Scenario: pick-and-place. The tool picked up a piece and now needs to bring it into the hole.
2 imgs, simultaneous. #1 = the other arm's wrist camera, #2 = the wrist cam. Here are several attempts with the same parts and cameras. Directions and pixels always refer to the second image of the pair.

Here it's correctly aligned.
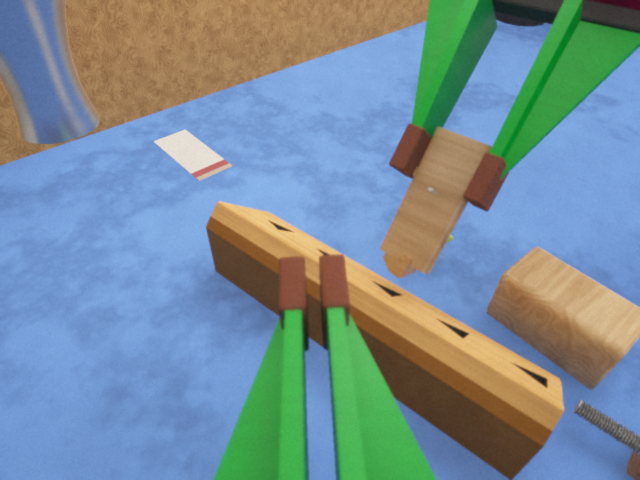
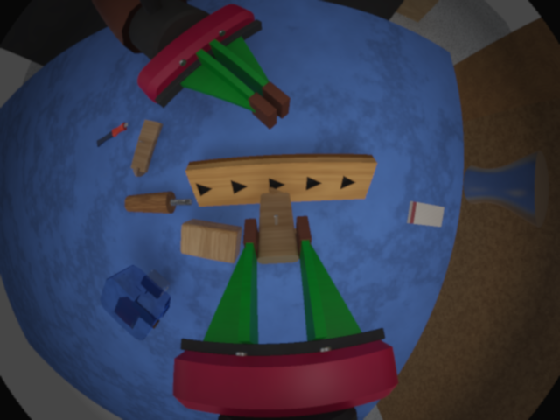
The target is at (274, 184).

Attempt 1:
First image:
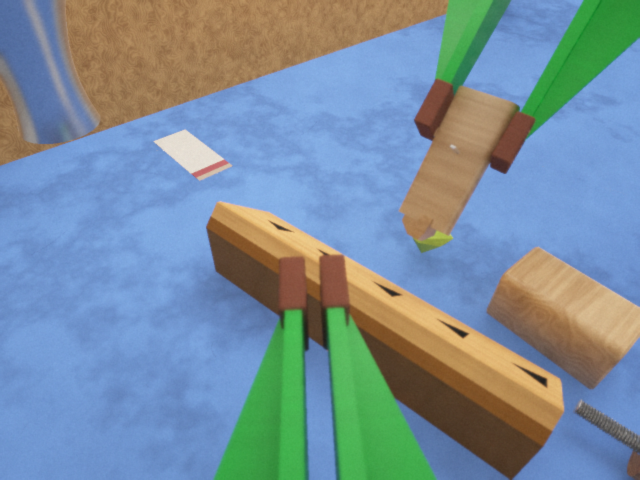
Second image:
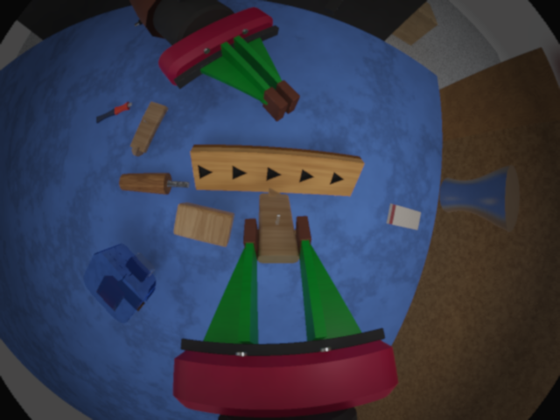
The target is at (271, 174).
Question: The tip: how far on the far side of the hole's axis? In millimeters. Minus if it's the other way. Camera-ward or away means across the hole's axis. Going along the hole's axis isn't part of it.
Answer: 0.0
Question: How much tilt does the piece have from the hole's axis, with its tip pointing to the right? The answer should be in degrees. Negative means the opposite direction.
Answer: 0.6
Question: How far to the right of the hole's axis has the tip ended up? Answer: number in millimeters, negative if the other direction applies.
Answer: 0.0
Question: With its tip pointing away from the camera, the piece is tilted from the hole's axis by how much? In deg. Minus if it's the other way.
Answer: 0.0
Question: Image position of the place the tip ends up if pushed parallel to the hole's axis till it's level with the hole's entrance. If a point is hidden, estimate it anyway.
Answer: (271, 174)
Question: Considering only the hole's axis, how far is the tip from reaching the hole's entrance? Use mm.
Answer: 23.4 mm

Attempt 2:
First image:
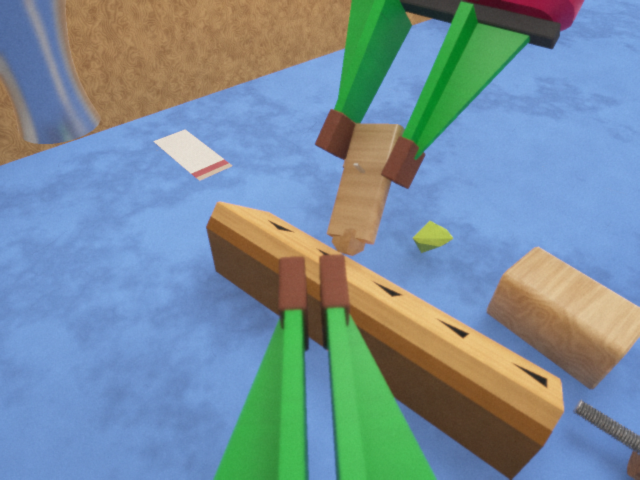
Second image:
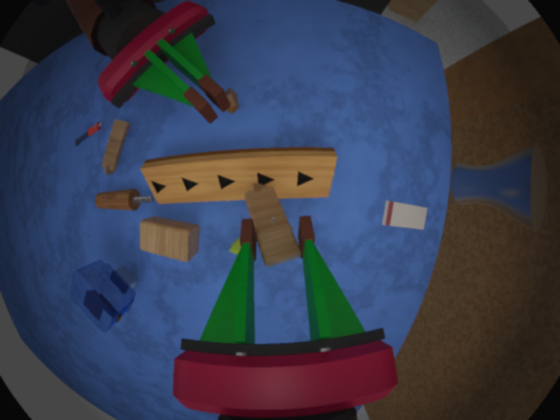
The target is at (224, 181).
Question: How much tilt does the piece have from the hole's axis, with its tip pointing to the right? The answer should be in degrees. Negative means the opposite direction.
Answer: -18.9
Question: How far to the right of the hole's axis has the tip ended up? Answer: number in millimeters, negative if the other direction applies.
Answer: 23.7
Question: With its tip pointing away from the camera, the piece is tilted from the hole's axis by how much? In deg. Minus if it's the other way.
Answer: -7.9
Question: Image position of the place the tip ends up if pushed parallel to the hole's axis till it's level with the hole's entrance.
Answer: (256, 181)
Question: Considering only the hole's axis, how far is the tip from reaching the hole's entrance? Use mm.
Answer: 4.3 mm

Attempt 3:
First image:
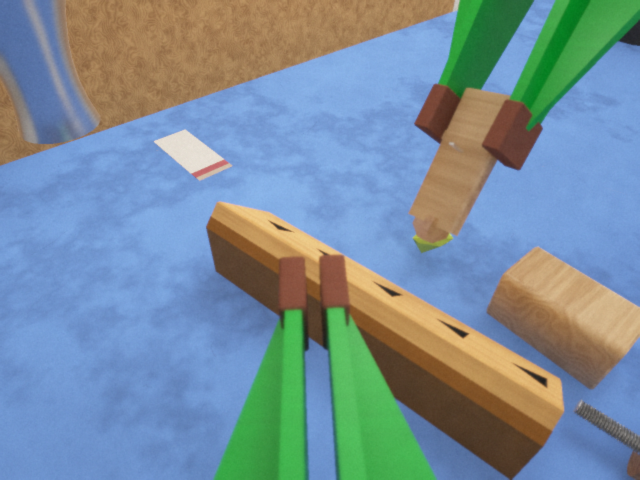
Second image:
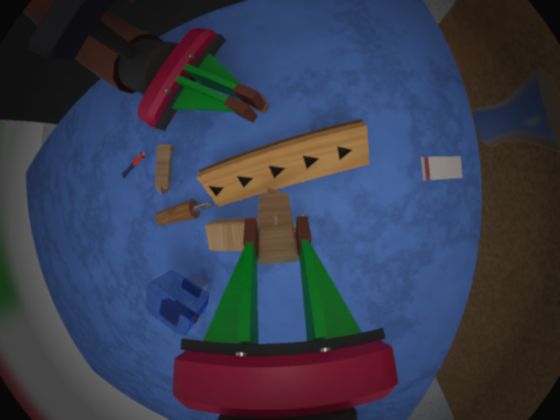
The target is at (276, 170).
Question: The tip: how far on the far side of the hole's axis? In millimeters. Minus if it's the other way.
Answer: 0.9
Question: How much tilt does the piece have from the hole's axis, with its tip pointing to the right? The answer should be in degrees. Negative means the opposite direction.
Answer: -0.8
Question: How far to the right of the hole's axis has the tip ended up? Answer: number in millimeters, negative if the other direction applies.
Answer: -3.3
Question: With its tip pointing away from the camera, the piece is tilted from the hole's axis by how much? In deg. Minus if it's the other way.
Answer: 0.3
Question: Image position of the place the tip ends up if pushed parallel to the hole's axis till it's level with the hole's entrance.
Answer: (272, 172)
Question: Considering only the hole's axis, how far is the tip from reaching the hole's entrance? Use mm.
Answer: 24.4 mm
